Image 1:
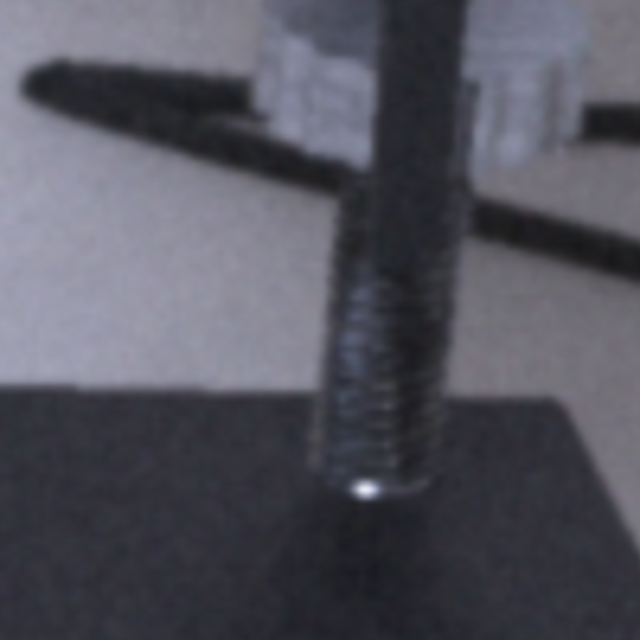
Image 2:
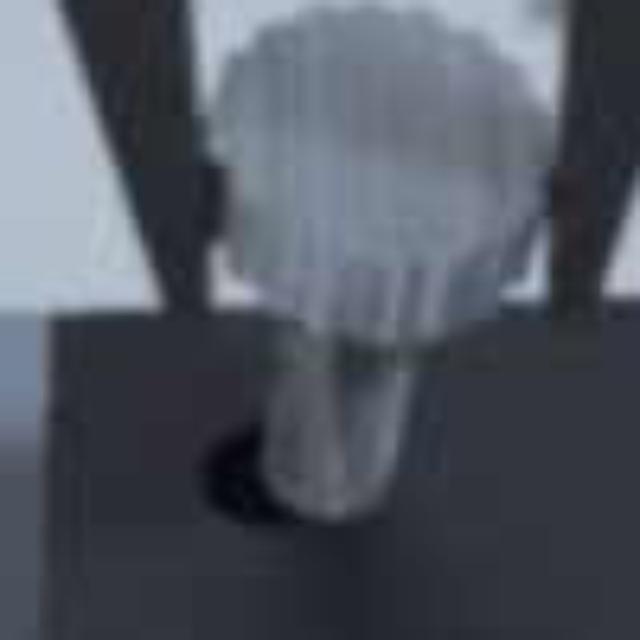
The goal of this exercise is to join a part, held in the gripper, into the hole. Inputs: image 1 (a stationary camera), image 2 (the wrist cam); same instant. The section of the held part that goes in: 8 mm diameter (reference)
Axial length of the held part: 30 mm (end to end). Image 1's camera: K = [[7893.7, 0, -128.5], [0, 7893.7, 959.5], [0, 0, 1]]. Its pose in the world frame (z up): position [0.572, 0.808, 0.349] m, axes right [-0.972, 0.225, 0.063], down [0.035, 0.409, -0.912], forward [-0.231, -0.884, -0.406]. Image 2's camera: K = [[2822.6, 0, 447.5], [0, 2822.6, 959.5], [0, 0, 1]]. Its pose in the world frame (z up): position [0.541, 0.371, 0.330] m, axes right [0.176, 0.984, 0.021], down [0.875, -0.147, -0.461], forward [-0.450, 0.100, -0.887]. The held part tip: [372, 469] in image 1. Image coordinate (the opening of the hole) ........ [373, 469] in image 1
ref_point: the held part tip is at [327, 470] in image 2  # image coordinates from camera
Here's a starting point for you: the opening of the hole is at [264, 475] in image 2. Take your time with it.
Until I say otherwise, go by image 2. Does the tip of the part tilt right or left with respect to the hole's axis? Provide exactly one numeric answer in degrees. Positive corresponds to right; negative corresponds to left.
-6.7
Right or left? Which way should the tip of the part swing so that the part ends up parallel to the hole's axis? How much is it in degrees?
right, 6.7°
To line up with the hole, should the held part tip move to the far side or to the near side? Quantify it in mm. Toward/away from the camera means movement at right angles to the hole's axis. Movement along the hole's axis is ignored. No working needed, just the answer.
far side, 1 mm
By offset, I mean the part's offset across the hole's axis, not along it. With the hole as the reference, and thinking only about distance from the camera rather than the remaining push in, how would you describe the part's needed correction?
Further from the camera
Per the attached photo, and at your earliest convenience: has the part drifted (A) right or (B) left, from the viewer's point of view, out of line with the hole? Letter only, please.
A
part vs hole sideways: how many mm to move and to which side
4 mm, left
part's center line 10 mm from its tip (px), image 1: [389, 319]
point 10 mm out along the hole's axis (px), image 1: [388, 312]
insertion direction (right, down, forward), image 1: [-0.06, 0.91, 0.41]
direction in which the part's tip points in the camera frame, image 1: [-0.07, 0.86, 0.51]
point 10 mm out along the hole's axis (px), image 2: [257, 373]
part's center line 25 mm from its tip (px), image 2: [373, 192]
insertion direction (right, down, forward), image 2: [-0.02, 0.46, 0.89]
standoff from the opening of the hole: 1 mm
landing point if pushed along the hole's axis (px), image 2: [327, 484]
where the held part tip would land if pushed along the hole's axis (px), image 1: [370, 492]
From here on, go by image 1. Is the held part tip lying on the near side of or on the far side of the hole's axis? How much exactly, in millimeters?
near side, 4 mm
